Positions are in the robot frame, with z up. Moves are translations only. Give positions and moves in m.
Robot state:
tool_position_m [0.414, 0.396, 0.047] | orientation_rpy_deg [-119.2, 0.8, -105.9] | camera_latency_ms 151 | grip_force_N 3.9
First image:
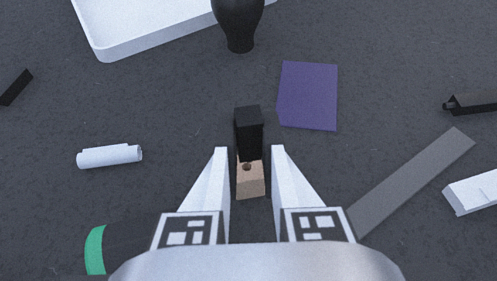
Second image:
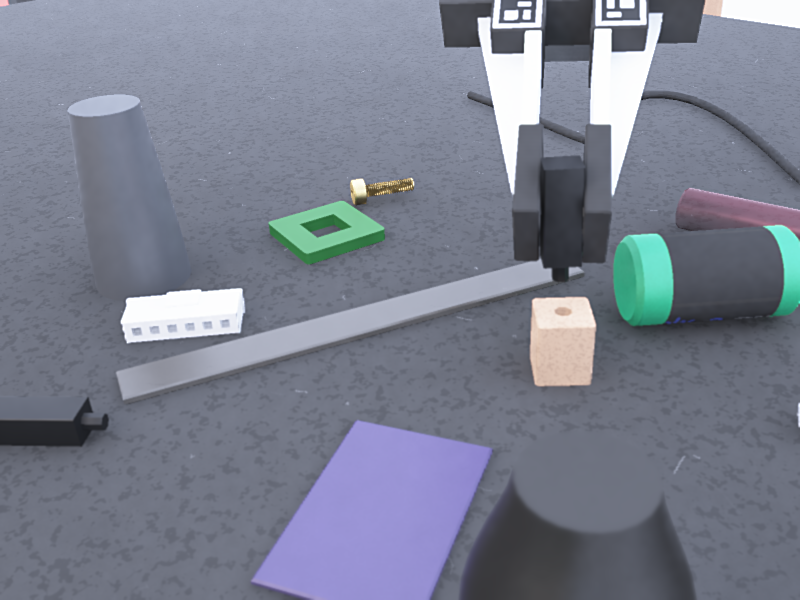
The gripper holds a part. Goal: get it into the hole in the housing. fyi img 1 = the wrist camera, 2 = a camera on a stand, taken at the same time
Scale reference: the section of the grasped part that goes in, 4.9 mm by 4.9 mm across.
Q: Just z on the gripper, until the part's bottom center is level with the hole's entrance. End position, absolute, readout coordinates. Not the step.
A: [0.414, 0.396, 0.036]

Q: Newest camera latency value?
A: 151 ms

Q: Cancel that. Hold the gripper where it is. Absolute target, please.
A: [0.414, 0.396, 0.047]
